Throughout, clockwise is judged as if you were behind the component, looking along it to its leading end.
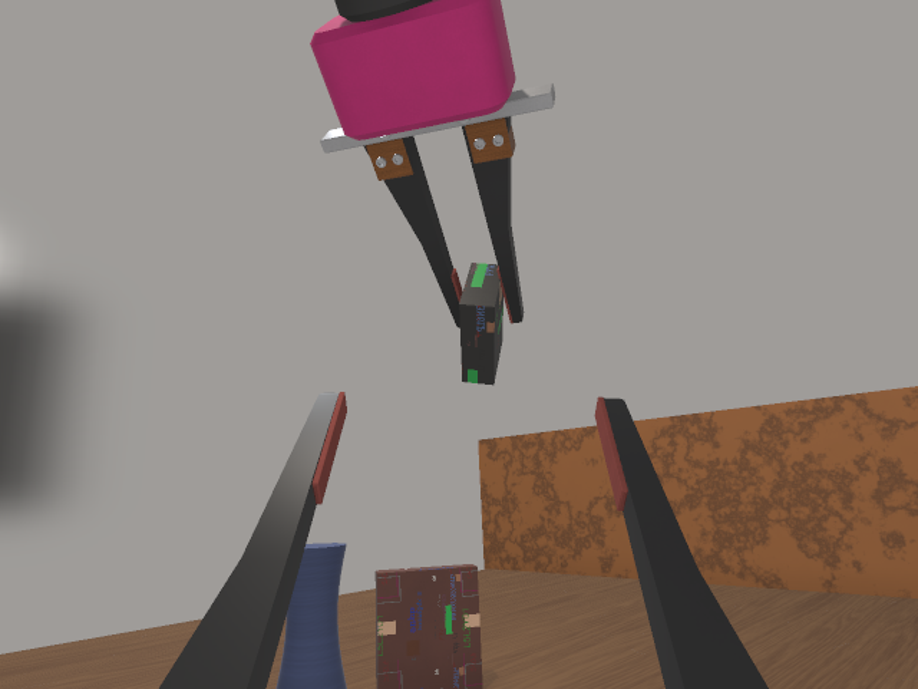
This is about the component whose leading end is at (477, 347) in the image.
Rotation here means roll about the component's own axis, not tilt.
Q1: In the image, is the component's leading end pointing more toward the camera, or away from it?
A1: toward
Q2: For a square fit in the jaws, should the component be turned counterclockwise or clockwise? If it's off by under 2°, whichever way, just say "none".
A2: clockwise
